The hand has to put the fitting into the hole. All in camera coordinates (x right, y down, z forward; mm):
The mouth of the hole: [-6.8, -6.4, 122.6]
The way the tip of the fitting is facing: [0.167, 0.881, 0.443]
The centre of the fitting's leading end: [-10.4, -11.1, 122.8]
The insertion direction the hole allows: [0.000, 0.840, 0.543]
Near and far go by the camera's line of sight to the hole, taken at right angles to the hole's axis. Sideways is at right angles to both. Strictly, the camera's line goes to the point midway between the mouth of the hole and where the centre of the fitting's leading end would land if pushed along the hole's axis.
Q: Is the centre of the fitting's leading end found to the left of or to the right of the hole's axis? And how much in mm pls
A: 3.4 mm left
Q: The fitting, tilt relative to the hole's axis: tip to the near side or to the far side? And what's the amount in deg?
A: 7° to the near side
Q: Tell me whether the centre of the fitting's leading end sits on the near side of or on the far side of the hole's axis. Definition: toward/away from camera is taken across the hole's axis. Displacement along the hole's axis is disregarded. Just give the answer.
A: far side
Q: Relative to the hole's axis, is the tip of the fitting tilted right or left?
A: right
